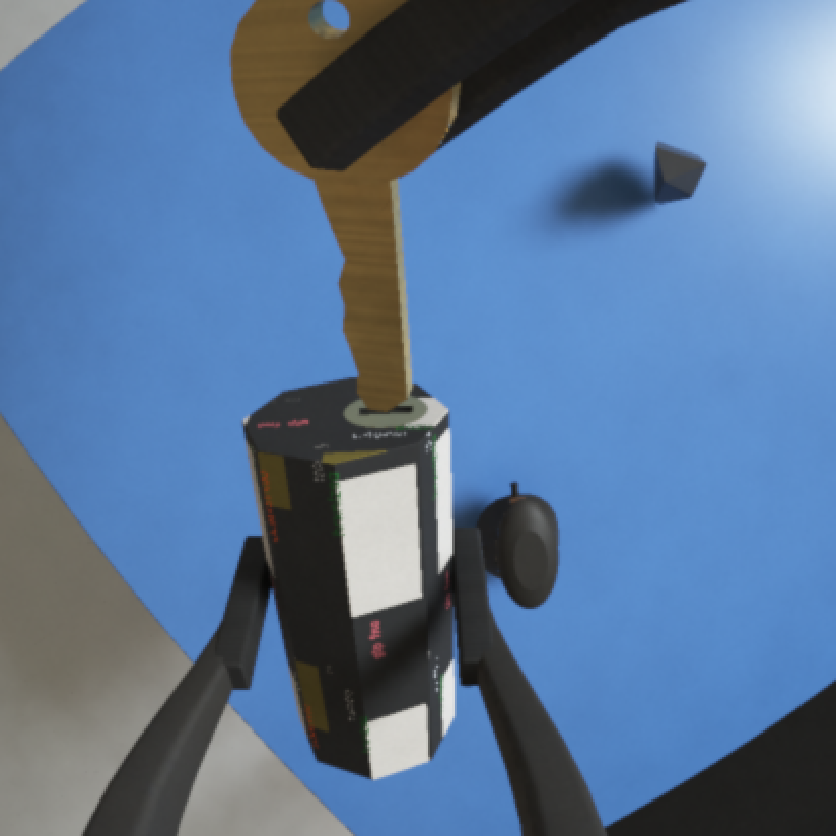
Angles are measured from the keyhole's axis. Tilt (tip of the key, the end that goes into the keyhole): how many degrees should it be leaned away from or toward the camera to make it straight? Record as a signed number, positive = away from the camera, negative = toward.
-21°
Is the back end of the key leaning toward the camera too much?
Yes
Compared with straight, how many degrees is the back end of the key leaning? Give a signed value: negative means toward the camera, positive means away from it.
-21°
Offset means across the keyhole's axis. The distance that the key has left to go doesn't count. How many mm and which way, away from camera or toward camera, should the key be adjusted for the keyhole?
25.8 mm away from the camera.
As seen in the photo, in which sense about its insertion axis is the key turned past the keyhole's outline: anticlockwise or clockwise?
clockwise
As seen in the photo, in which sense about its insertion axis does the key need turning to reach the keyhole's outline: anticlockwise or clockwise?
anticlockwise
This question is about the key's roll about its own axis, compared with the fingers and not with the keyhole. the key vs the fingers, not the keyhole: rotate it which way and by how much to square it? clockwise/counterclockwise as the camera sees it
clockwise, 8°
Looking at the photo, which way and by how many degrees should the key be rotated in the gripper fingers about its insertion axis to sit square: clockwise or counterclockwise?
clockwise, 8°
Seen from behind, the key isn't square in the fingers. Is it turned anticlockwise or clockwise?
anticlockwise
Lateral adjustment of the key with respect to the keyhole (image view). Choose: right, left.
Right
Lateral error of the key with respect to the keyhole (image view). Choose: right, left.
Left
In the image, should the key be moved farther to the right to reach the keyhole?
Yes
